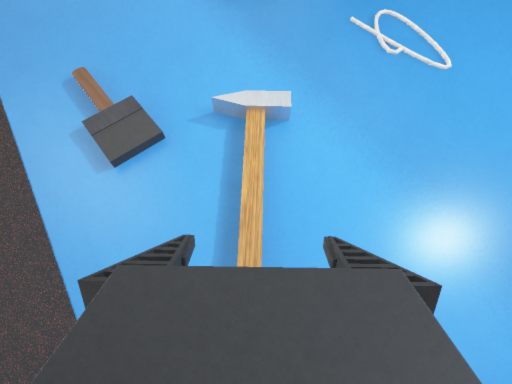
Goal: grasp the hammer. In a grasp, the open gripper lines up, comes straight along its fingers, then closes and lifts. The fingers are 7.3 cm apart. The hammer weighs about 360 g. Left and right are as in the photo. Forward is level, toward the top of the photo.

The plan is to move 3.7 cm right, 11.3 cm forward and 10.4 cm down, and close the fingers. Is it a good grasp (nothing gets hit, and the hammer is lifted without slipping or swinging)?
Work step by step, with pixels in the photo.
Open fingertips: (258, 169) and (327, 169)
Their height above the table: 0.7 cm
Way in: a finger hits the hammer at (253, 178).
Answer: No.

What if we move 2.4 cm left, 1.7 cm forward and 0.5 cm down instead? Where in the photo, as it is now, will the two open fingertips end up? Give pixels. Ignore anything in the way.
(160, 216) and (279, 217)

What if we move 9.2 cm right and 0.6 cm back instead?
(358, 250) and (489, 252)

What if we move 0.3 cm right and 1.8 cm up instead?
(193, 228) and (335, 230)

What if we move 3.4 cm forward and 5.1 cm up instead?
(181, 136) and (336, 137)
